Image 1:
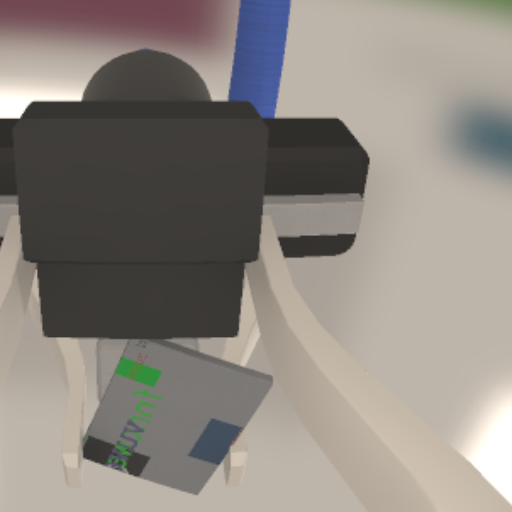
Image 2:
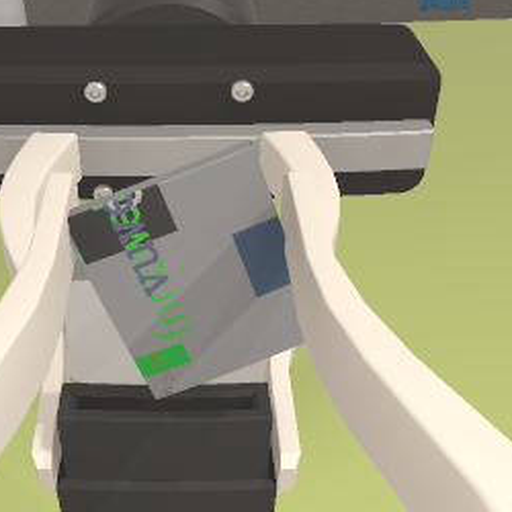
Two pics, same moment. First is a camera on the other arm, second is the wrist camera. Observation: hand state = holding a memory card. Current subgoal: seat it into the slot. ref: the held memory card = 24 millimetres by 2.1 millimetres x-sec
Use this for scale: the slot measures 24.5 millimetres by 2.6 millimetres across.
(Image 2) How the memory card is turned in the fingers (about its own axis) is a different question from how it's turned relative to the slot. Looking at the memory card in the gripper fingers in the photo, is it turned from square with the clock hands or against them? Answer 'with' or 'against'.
against
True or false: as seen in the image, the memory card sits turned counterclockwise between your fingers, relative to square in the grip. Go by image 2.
True
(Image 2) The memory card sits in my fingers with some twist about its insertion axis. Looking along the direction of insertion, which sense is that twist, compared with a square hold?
Counterclockwise
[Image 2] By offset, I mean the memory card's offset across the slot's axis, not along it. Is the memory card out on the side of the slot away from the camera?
Yes
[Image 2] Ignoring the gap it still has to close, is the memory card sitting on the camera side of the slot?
No
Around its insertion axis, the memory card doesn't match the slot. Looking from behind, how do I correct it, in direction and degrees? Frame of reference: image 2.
Clockwise by 9°
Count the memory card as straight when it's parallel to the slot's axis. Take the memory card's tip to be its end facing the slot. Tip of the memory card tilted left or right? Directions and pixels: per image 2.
Right
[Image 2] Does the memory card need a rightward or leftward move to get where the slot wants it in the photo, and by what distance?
Leftward, 9.9 mm
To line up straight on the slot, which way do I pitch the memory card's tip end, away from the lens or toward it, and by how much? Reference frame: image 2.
Toward the lens, 2°
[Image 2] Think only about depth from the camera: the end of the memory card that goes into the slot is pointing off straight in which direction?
Away from the camera
